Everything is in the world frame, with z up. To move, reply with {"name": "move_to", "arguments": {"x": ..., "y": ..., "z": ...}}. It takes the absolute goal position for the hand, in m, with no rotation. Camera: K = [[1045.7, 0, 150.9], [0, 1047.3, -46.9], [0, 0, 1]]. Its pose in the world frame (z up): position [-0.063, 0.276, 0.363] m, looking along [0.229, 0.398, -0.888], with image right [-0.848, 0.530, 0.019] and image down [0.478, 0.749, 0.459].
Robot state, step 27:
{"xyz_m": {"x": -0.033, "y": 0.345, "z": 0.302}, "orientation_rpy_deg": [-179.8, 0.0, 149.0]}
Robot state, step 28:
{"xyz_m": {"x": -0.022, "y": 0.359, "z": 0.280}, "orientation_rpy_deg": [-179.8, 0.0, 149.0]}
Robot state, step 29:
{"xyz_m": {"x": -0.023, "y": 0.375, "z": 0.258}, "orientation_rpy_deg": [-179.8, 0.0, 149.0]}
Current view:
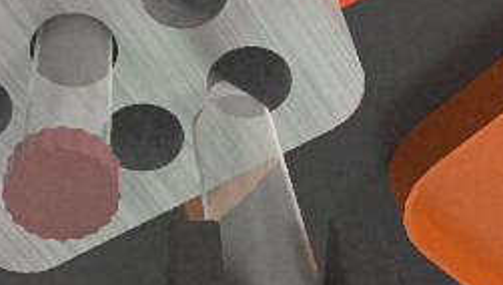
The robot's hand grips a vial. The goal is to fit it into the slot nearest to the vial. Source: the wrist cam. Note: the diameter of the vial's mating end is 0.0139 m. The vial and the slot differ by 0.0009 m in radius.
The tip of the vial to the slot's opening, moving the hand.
{"name": "move_to", "arguments": {"x": -0.027, "y": 0.379, "z": 0.254}}
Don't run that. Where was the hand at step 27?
{"x": -0.033, "y": 0.345, "z": 0.302}
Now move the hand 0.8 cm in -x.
{"name": "move_to", "arguments": {"x": -0.031, "y": 0.375, "z": 0.258}}
